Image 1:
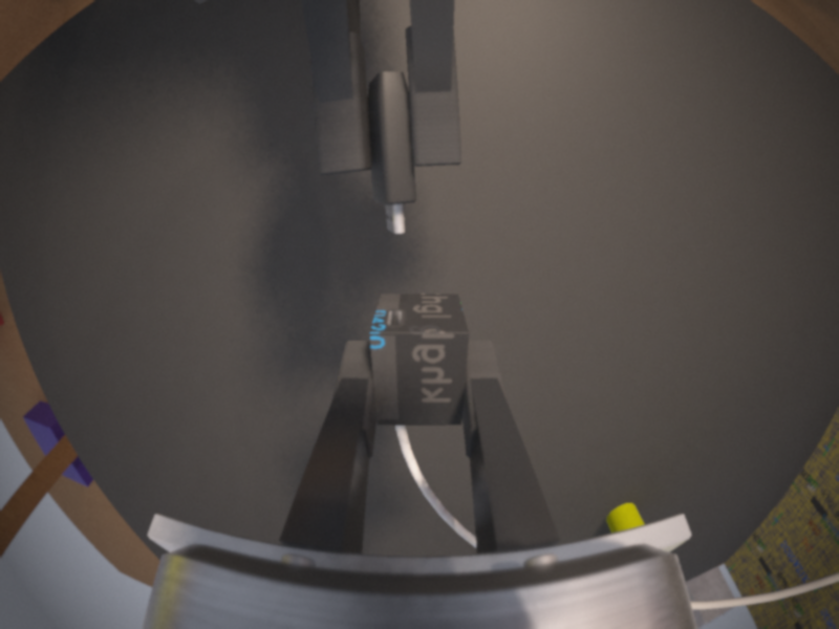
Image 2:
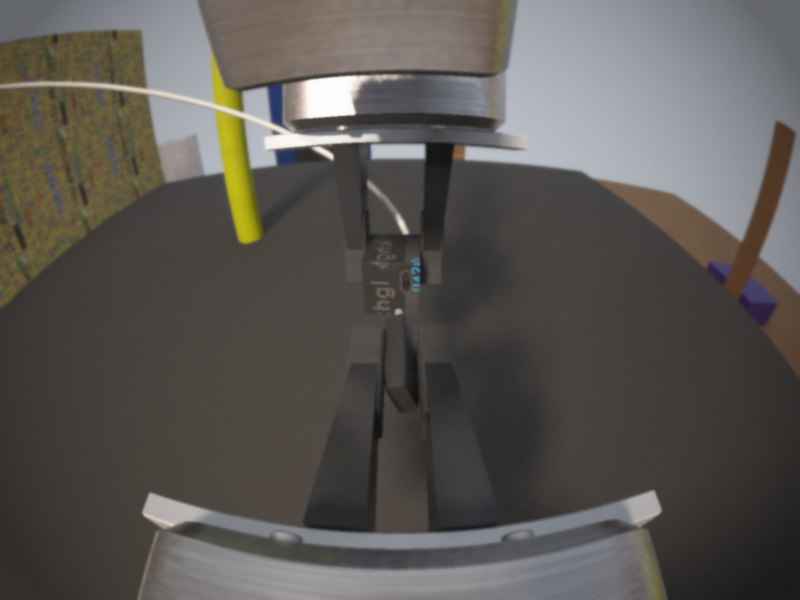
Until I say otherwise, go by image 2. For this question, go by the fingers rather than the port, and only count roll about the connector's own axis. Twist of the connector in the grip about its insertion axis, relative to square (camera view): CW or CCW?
CCW
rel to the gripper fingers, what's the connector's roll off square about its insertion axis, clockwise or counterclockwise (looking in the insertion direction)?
counterclockwise
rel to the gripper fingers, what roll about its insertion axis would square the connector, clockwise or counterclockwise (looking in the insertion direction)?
clockwise
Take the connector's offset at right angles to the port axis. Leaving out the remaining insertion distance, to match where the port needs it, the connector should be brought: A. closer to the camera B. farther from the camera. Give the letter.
A
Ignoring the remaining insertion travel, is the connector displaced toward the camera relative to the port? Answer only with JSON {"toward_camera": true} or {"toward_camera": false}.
{"toward_camera": false}
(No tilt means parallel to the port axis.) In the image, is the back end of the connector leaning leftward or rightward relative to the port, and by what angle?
Rightward, 3°
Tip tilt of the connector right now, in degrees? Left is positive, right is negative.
+3°
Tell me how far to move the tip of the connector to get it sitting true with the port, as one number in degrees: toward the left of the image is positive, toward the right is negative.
-3°
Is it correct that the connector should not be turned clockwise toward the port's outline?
No
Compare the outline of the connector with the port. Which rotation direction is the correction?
Clockwise
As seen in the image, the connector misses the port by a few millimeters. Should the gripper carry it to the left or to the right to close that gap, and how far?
To the right, 1 mm
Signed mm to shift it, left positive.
-1 mm
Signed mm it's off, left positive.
1 mm
